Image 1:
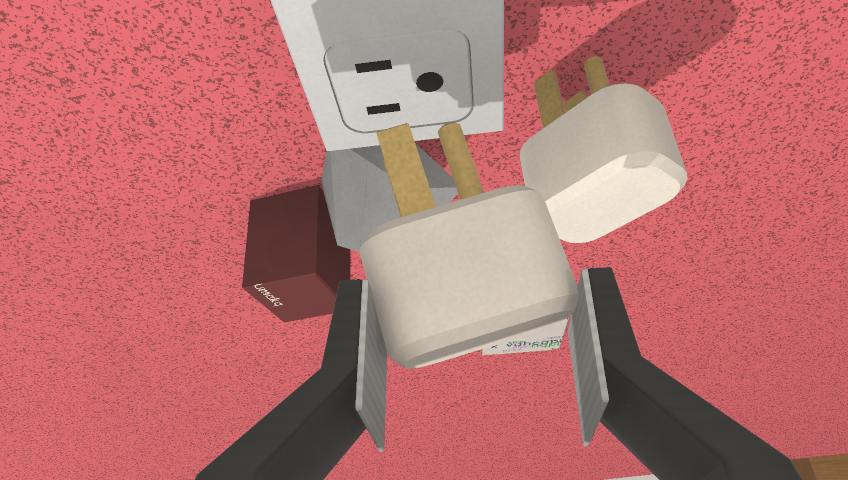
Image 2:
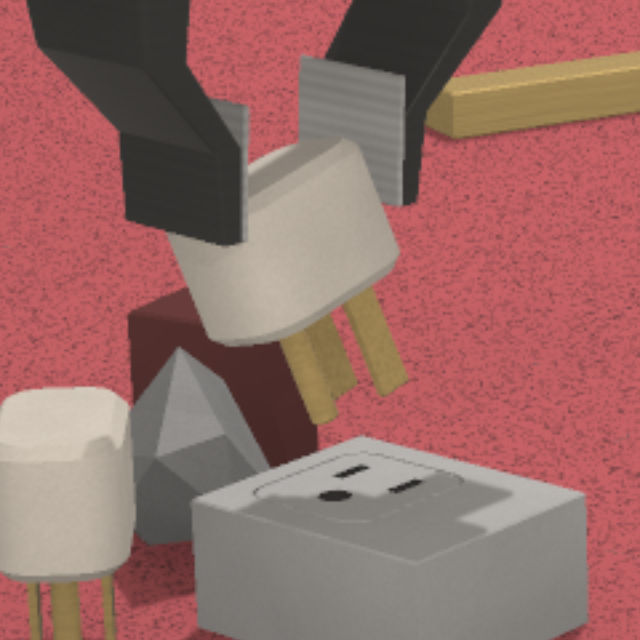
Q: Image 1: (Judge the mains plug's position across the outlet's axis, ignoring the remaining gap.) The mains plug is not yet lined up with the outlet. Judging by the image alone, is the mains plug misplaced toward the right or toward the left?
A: Toward the right

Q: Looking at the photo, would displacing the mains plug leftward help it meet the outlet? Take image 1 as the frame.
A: Yes

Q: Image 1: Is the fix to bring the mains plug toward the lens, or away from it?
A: Away from the lens, 1.9 mm.

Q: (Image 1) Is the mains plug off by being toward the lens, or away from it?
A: Toward the lens, 1.9 mm.

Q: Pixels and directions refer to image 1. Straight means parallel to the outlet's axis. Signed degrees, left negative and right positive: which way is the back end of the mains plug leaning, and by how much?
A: +12.9°

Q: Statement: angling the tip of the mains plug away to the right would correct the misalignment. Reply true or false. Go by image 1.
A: true

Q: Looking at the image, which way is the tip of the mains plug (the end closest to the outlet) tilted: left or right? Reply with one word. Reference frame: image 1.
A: left

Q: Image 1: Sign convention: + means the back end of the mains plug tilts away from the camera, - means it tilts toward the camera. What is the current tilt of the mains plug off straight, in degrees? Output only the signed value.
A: +13.8

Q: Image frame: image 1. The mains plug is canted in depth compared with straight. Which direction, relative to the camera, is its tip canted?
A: Toward the camera

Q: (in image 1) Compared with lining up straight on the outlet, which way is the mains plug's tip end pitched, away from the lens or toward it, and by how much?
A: Toward the lens, 13.8°
